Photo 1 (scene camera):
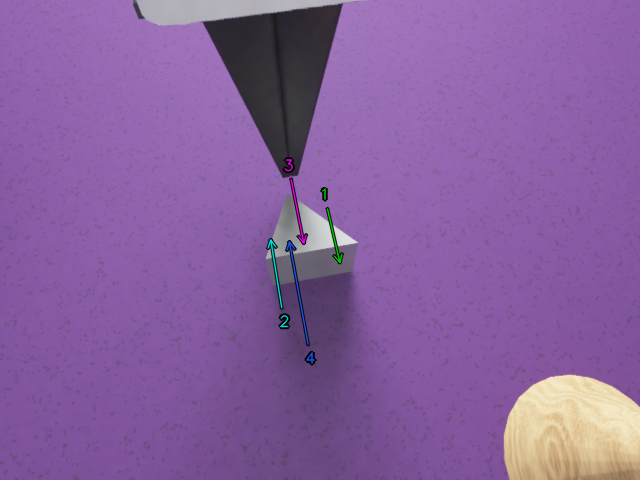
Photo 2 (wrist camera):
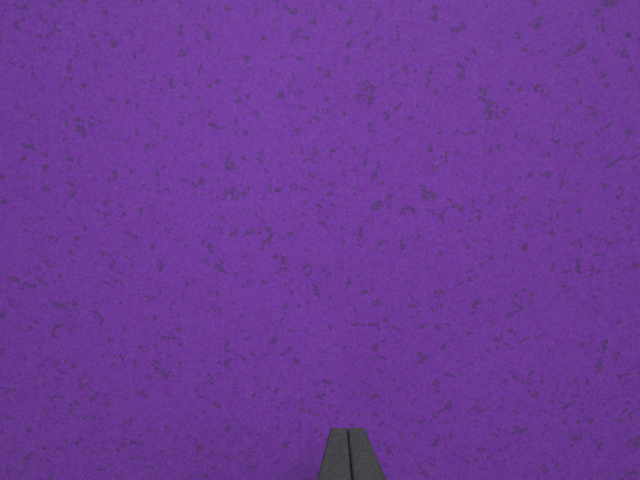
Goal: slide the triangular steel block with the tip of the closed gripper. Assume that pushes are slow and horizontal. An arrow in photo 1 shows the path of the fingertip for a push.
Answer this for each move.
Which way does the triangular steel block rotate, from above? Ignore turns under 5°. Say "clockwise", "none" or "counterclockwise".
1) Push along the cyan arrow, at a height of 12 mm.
clockwise
